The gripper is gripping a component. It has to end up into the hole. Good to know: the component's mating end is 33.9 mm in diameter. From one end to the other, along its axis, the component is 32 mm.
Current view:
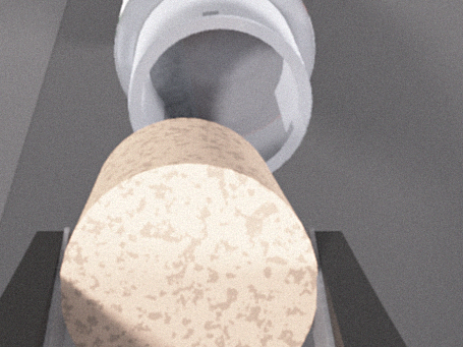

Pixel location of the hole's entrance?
(220, 104)

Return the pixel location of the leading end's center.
(184, 207)

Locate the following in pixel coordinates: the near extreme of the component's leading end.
(179, 118)

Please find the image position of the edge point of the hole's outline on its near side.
(216, 28)

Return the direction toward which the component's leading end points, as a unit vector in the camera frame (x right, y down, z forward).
[-0.02, -0.15, 0.99]

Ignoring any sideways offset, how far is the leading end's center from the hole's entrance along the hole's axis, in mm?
45.0 mm

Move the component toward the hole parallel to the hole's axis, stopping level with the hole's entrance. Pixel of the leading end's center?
(185, 114)

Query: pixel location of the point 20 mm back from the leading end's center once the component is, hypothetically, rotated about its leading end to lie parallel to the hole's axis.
(184, 267)

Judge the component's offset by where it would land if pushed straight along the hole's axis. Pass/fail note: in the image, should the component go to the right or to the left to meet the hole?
To the right

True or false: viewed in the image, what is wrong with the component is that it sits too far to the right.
False

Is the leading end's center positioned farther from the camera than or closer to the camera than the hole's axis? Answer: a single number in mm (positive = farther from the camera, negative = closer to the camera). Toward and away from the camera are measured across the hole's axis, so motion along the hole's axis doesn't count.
2.0

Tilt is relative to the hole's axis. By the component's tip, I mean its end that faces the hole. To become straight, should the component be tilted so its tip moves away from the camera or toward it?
It should be tilted so its tip moves toward the camera.

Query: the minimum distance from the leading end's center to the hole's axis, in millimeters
8.1
